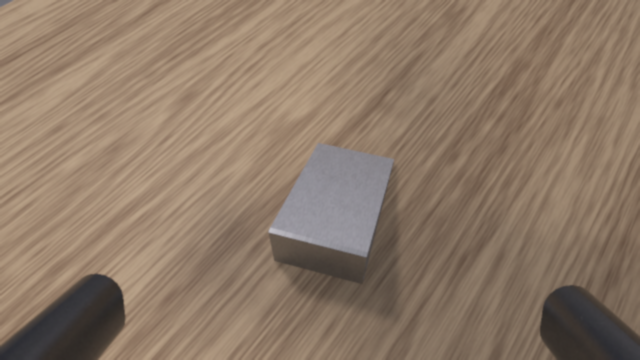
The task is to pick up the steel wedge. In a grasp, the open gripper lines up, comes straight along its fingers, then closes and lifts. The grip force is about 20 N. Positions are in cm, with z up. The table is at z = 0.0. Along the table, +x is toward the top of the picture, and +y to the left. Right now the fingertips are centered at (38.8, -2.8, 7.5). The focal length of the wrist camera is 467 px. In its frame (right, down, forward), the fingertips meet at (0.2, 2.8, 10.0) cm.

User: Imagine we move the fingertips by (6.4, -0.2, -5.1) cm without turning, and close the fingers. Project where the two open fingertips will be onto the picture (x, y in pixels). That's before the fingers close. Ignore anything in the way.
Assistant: (218, 194) and (448, 198)

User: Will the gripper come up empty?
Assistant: Yes
